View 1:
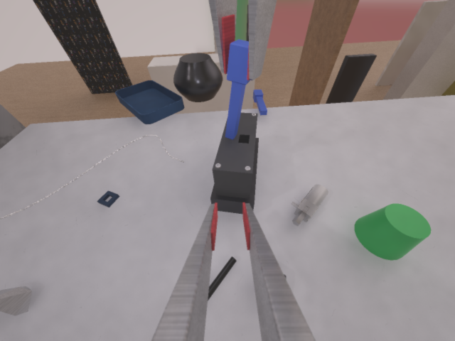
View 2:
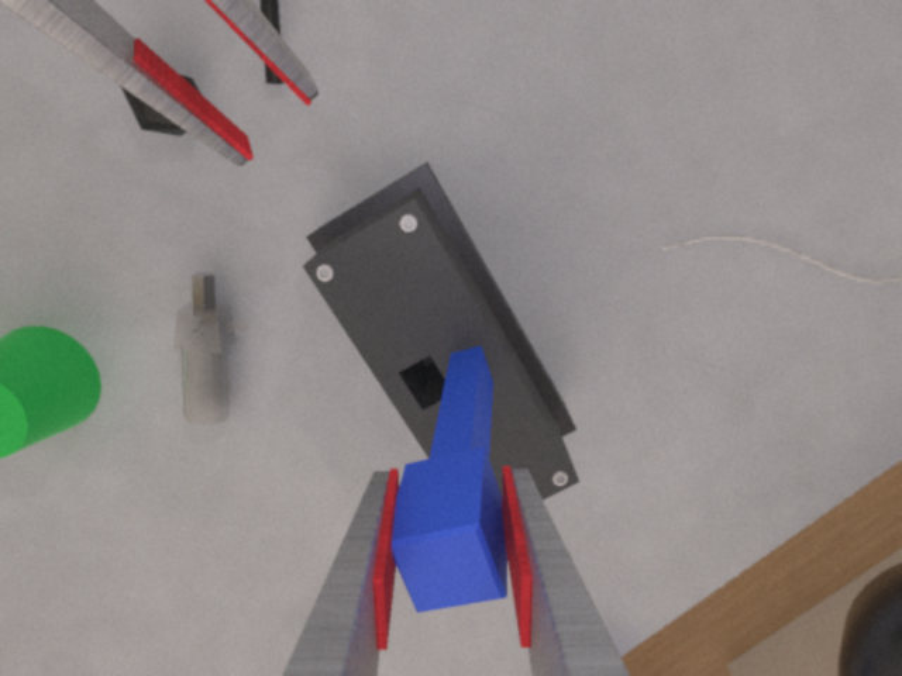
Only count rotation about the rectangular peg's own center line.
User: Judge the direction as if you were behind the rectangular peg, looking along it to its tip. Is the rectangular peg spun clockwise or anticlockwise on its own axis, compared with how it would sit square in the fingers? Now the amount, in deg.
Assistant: 17° anticlockwise
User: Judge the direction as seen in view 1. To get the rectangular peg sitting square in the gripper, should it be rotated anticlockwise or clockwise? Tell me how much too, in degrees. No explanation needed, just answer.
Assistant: 17° clockwise
